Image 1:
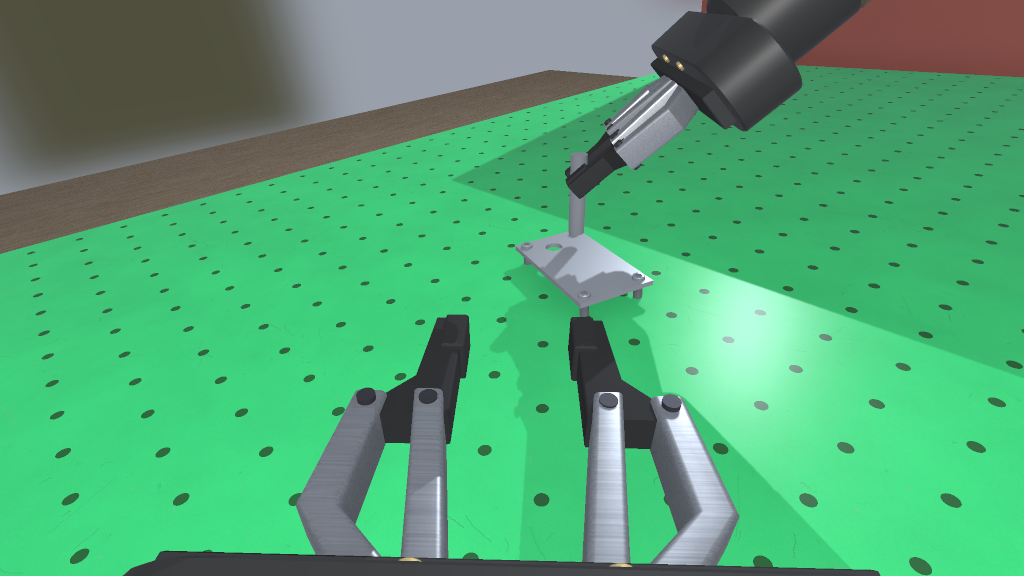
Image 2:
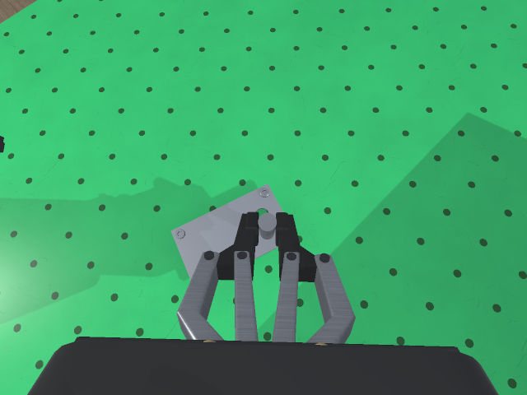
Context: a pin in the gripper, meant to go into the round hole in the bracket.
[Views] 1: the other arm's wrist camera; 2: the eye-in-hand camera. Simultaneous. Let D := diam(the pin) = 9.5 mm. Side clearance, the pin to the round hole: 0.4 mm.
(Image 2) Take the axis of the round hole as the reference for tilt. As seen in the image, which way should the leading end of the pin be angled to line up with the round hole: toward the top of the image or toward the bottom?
bottom
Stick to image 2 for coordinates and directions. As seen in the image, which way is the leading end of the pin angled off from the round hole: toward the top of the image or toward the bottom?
top
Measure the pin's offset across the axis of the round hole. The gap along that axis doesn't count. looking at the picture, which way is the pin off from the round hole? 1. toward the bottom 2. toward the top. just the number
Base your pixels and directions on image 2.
1
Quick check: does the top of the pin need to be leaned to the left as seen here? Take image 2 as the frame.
Yes.
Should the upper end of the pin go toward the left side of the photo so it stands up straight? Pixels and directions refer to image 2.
Yes
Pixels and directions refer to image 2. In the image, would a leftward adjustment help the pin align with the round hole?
Yes
